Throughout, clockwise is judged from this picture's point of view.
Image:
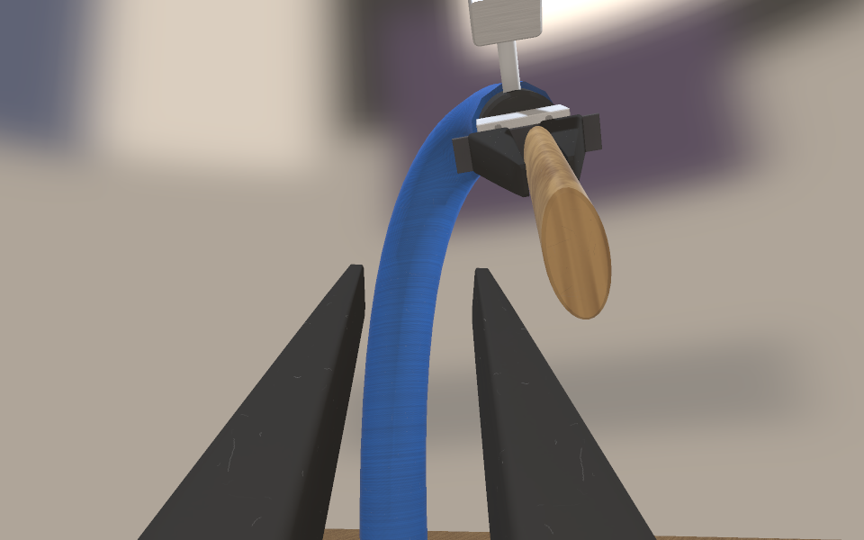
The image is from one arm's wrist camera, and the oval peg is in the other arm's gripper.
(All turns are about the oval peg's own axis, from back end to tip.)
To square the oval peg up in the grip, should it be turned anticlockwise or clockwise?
Clockwise
